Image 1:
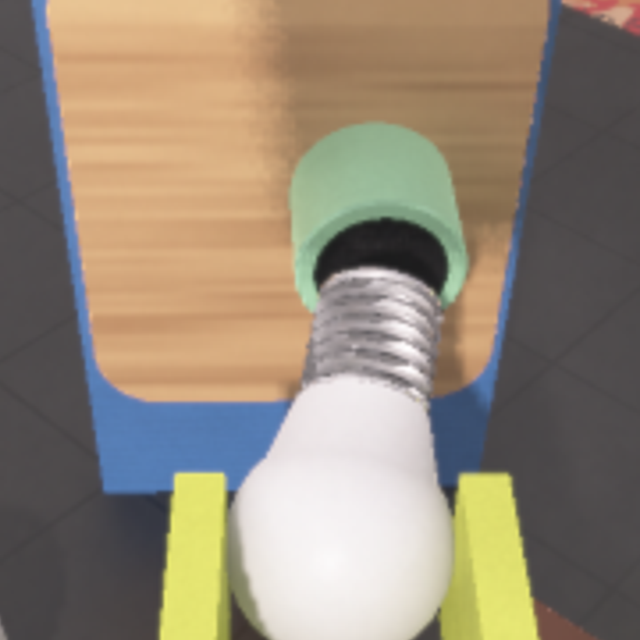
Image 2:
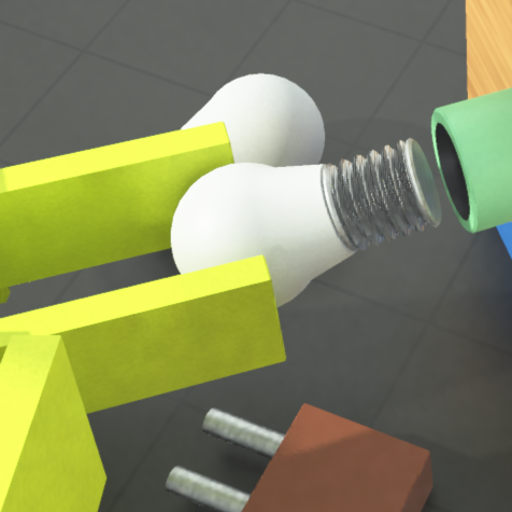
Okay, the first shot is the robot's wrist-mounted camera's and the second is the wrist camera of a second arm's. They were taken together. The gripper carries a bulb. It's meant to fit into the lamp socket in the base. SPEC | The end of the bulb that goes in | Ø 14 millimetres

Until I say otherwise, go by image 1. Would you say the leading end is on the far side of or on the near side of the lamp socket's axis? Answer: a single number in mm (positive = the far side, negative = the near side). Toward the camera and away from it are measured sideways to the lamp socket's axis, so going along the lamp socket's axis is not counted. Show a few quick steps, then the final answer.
Image 1: leading end at [380, 302], lamp socket at [381, 273]
Image 2: leading end at [426, 181], lamp socket at [452, 171]
Let g be the gap along the axis, d the offset away from image 1's camera, and s the offset to the right in image 1
s ≈ -0.5 mm
In image 1 it looks 3.1 mm out along the axis: 0.63 g + 0.78 d = 3.1
In image 2 it looks 4.0 mm out along the axis: 0.98 g + 0.14 d - 0.15 s = 4.0
Solving: g = 3.9 mm, d = 0.8 mm
Answer: 0.8
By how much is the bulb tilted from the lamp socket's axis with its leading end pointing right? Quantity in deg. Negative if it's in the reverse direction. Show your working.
Leading end at [380, 302]
30 mm back along its center line: [337, 559]
If it were straight, that would be at [407, 514]
The difference has a component of 77.7 px left
At about 10.61 px/mm, that's 77.7 / 10.61 = 7.3 mm
Its back end leans asin(7.3 / 30) = 14° that way, so its leading end points right
Answer: 14
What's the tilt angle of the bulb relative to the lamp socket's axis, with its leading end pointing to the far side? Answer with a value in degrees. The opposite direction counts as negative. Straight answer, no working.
-15
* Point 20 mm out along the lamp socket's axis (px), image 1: [398, 401]
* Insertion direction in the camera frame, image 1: [-0.06, -0.72, 0.70]
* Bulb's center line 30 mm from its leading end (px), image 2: [240, 240]
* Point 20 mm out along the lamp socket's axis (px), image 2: [321, 210]
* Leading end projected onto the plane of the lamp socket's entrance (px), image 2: [451, 174]
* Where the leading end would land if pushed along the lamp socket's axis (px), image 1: [377, 279]
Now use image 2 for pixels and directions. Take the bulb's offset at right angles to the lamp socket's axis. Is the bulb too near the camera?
No
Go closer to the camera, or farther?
Closer.
